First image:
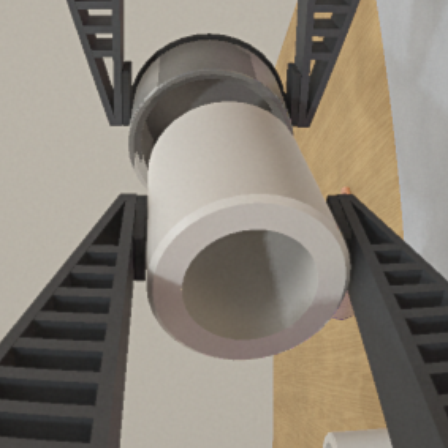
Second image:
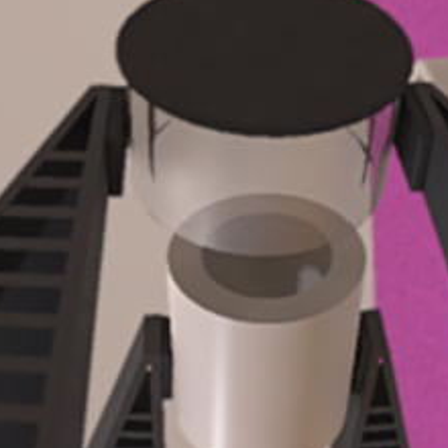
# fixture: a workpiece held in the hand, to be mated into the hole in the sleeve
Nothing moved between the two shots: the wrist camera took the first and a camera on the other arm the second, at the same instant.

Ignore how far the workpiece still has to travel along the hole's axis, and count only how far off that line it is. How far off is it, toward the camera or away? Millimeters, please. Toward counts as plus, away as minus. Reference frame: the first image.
+2.2 mm
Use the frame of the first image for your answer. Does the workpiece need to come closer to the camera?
No.
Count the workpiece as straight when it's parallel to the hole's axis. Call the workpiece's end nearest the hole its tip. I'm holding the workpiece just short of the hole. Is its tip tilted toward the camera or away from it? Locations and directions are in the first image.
Away from the camera.
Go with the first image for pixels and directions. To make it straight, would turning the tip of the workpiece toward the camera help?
Yes
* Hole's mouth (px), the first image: (211, 147)
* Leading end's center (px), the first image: (225, 174)
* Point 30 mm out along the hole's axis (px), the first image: (216, 205)
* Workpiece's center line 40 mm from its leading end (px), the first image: (245, 263)
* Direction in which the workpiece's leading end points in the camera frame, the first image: [-0.02, -0.33, 0.94]
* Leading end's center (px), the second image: (266, 253)
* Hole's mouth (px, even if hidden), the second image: (257, 167)
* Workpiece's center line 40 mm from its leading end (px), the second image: (262, 385)
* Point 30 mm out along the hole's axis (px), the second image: (249, 280)
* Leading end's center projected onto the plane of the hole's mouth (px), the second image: (273, 175)
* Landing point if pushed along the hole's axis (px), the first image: (221, 138)
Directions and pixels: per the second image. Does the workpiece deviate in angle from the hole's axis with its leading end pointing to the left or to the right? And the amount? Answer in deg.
Left, 2°
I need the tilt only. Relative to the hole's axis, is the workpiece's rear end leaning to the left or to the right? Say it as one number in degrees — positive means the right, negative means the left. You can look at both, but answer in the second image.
2
